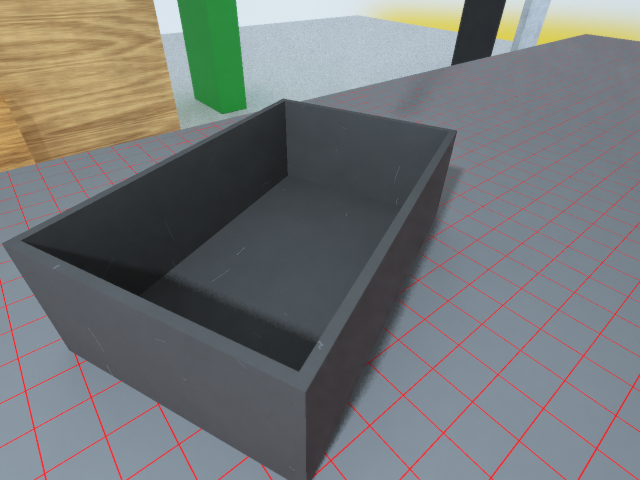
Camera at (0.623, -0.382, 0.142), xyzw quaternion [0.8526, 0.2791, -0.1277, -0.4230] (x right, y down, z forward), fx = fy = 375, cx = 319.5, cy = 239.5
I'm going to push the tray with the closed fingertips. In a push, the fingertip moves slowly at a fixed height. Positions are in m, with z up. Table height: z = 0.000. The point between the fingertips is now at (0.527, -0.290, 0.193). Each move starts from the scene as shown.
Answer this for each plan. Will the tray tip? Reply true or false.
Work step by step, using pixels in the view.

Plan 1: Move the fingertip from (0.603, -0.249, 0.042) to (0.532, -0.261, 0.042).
Center of mass: (291, 237)
Path: (461, 258) to (309, 213)
The push is 0.042 m up, and the edge of the base is 0.060 m past the center of mass.
Tipping takes table friction over about 1.4, and most tables have less.
Answer: false

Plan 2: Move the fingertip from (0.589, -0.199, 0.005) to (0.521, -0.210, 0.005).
Center of mass: (291, 237)
Path: (452, 253) to (342, 220)
The push is 0.005 m up, and the edge of the base is 0.068 m past the center of mass.
Tipping takes table friction over about 13.6, and most tables have less.
Answer: false

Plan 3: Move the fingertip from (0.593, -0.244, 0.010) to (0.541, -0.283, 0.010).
Center of mass: (291, 237)
Path: (430, 294) to (297, 293)
The push is 0.010 m up, and the edge of the base is 0.070 m past the center of mass.
Tipping takes table friction over about 7.0, and most tables have less.
Answer: false

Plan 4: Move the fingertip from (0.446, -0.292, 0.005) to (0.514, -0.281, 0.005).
Center of mass: (291, 237)
Path: (161, 240) to (258, 277)
The push is 0.005 m up, and the edge of the base is 0.061 m past the center of mass.
Tipping takes table friction over about 12.2, and most tables have less.
Answer: false

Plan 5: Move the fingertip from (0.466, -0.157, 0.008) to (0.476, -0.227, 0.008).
Center of mass: (291, 237)
Path: (321, 163) to (273, 205)
The push is 0.008 m up, and the edge of the base is 0.097 m past the center of mass.
Tipping takes table friction over about 12.1, and most tables have less.
Answer: false

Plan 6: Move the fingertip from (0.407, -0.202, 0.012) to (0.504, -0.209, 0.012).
Center of mass: (291, 237)
Path: (227, 157) to (323, 201)
The push is 0.012 m up, and the edge of the base is 0.070 m past the center of mass.
Tipping takes table friction over about 5.8, and most tables have less.
Answer: false

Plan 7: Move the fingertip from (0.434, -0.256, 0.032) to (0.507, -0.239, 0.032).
Center of mass: (291, 237)
Path: (188, 170) to (297, 196)
The push is 0.032 m up, and the edge of the base is 0.061 m past the center of mass.
Tipping takes table friction over about 1.9, and most tables have less.
Answer: false

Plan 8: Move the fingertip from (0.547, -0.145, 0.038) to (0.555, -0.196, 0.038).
Center of mass: (291, 237)
Path: (431, 148) to (409, 181)
The push is 0.038 m up, and the edge of the base is 0.099 m past the center of mass.
Tipping takes table friction over about 2.6, and most tables have less.
Answer: false
